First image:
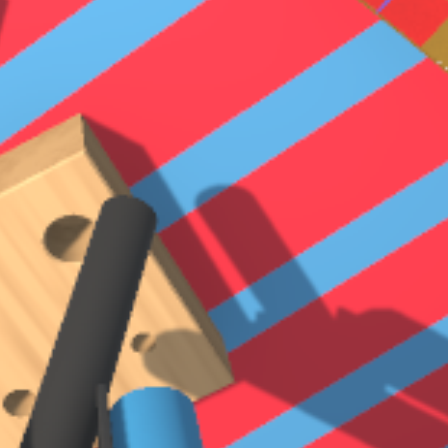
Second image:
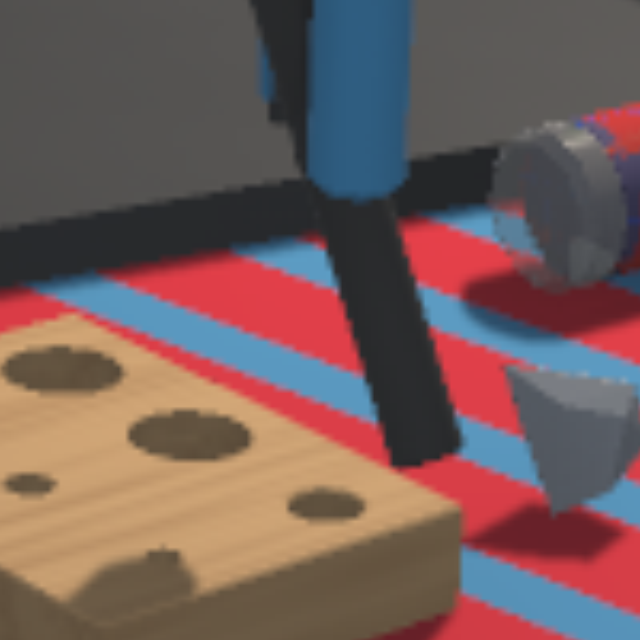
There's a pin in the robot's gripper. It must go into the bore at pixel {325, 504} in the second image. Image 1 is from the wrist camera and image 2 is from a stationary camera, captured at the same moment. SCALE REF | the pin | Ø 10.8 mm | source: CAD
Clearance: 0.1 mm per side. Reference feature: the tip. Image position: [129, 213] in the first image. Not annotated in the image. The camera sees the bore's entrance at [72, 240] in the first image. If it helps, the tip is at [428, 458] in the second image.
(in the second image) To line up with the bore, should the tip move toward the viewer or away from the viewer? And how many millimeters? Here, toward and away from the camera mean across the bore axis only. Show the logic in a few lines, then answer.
The second image: tip at [428, 458], bore at [325, 504]
The first image: tip at [129, 213], bore at [72, 240]
Let g be the gap along the axis, d the offset away from the second image's camera, and s the offset to the right in the second image
s ≈ 14.4 mm
In the second image it looks 7.1 mm out along the axis: 0.91 g + 0.4 d - 0.01 s = 7.1
In the first image it looks 10.8 mm across the axis (right is positive): -0.96 d + 0.29 s = 10.8
Solving: g = 11.0 mm, d = -6.9 mm
Answer: away, 6.9 mm

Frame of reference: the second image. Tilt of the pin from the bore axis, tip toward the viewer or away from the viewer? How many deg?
toward, 14°

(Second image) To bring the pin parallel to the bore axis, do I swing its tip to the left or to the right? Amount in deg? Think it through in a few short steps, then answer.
Tip at [428, 458]
50 mm back along its center line: [322, 104]
If it were straight, that would be at [447, 108]
The difference has a component of 125.7 px to the left
At about 7.38 px/mm, that's 125.7 / 7.38 = 17.0 mm
Its back end leans asin(17.0 / 50) = 20° that way, so its tip points to the right
Answer: left, 20°

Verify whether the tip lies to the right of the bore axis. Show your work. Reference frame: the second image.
Tip at [428, 458], bore at [325, 504]
Gap along the axis ≈ 10.9 mm
Pushed straight in, it lands at [425, 529]
Its miss has a component of 100.8 px to the right
Scale that way ≈ 7.0 px/mm
Offset = 100.8 / 7.0 = 14.4 mm
Answer: yes
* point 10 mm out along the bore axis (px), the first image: [75, 269]
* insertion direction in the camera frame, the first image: [-0.12, -0.50, 0.86]
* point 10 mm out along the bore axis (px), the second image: [327, 439]
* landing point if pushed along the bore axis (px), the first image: [124, 184]
